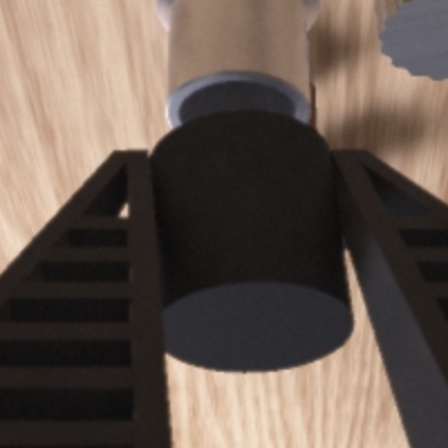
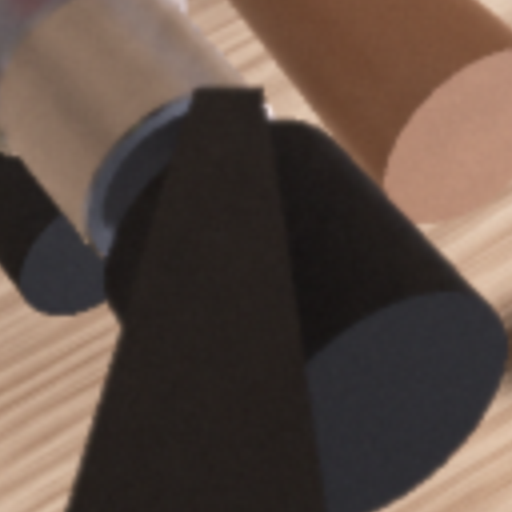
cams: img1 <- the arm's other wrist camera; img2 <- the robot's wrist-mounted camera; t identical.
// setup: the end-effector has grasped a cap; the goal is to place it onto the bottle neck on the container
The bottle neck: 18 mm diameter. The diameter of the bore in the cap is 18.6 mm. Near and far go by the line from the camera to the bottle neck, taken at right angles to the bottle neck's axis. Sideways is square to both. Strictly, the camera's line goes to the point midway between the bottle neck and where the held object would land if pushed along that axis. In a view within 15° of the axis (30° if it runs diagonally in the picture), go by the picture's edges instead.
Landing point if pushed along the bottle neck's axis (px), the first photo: (238, 115)
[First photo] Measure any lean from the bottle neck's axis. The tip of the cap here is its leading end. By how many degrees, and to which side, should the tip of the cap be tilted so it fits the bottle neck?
4° to the right
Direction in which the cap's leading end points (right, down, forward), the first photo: [0.01, -0.75, 0.66]
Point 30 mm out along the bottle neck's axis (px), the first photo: (238, 343)
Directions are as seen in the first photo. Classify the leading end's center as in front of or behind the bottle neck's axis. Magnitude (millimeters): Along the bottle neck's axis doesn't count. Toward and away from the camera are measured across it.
0.0 mm
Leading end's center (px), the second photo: (227, 231)
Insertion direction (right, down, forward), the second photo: [-0.56, -0.61, 0.56]
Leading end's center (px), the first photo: (238, 161)
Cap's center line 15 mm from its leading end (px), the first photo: (248, 272)
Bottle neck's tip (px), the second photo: (183, 180)
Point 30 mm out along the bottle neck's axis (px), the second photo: (400, 435)
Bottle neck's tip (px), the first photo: (237, 115)
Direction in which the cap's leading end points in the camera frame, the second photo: [-0.54, -0.57, 0.62]
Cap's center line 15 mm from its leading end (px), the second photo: (330, 352)
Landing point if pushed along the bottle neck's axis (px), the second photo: (182, 179)
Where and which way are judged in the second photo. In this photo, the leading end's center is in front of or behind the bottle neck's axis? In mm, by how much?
0.1 mm in front
